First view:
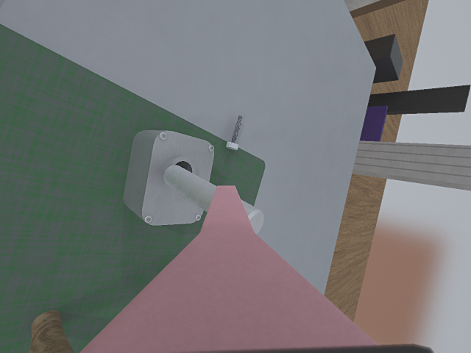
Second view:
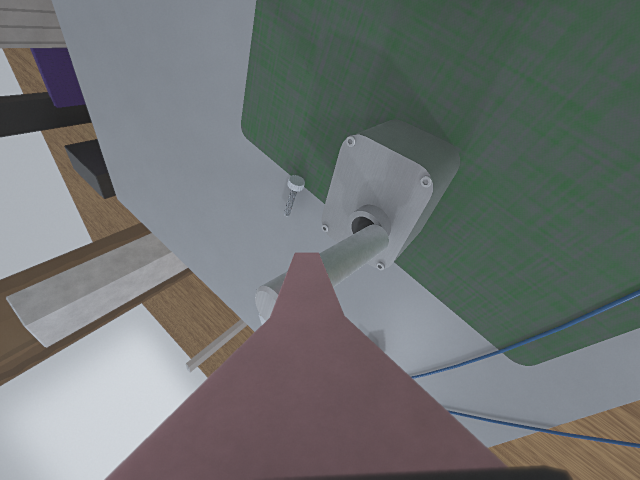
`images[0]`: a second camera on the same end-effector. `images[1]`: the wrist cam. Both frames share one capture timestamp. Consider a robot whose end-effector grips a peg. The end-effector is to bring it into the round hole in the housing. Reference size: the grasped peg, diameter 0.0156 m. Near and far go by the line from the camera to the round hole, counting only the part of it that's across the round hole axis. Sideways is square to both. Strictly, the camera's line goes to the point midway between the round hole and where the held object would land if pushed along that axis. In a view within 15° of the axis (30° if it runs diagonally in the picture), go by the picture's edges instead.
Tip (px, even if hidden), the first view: [172, 174]
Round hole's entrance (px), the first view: [182, 172]
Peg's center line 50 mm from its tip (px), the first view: [215, 201]
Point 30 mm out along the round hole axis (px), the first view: [205, 179]
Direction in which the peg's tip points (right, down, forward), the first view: [-0.69, -0.31, 0.66]
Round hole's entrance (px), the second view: [364, 230]
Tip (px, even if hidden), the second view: [376, 237]
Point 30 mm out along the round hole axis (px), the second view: [333, 256]
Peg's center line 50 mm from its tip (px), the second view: [320, 273]
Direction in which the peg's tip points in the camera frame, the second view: [0.62, -0.31, 0.72]
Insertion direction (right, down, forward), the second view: [0.61, -0.45, 0.65]
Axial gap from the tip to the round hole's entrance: 2.3 mm
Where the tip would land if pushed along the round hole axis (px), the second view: [378, 235]
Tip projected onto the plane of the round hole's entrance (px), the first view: [171, 174]
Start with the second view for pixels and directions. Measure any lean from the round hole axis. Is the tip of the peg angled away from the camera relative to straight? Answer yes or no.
yes
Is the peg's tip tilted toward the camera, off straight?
No.
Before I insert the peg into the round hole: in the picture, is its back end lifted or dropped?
Lifted
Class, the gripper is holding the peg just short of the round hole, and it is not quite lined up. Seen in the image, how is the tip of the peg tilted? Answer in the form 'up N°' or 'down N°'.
down 6°
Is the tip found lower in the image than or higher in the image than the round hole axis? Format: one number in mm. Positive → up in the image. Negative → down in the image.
-7.6
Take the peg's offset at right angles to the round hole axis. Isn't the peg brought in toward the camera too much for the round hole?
Yes
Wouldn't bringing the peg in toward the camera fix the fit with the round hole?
No
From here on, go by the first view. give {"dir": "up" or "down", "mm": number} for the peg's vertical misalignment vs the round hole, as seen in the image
{"dir": "down", "mm": 3.9}
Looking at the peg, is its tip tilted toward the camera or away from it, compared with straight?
toward
